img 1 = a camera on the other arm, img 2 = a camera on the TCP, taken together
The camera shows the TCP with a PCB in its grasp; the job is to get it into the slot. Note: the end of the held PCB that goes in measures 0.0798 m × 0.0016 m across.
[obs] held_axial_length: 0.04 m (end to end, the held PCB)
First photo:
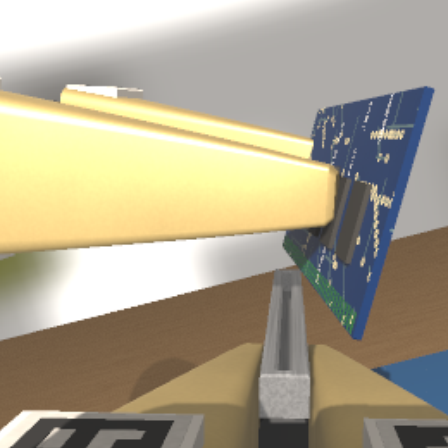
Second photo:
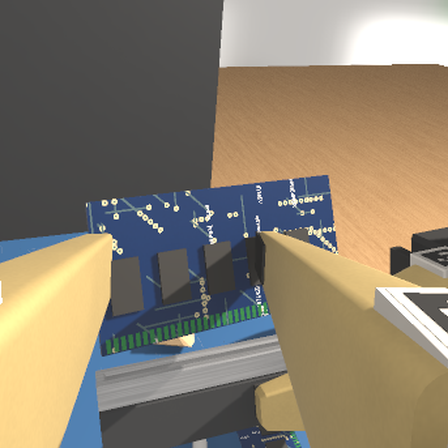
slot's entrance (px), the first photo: (286, 305)
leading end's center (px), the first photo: (310, 280)
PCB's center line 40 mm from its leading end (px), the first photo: (358, 104)
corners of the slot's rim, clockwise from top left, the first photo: (283, 271), (291, 271), (292, 366), (278, 365)
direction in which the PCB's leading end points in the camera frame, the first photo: [-0.25, 0.95, 0.16]
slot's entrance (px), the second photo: (247, 347)
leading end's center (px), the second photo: (235, 322)
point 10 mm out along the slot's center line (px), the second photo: (246, 315)
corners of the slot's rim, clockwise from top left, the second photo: (110, 373), (362, 321), (367, 325), (111, 378)
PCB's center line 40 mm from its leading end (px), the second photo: (220, 188)
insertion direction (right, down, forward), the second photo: [0.05, 0.98, 0.19]
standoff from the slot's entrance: 5.5 mm
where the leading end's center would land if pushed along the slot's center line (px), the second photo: (236, 339)
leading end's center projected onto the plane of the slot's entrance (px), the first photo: (309, 304)

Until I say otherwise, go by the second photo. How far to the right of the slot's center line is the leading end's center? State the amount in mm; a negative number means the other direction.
-3.1

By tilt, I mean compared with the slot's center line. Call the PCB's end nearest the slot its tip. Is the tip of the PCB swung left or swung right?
It's swung right.

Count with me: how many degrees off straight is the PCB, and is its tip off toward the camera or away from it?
12 degrees, toward the camera.

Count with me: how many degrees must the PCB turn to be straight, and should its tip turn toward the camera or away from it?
12 degrees, away from the camera.

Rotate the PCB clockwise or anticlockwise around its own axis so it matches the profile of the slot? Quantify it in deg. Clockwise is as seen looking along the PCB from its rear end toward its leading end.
clockwise, 9°

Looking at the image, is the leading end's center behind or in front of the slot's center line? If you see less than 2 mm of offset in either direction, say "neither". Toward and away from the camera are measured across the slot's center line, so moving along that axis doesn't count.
behind

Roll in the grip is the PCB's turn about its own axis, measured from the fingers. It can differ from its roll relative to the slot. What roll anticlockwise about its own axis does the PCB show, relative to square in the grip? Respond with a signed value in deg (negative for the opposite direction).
22
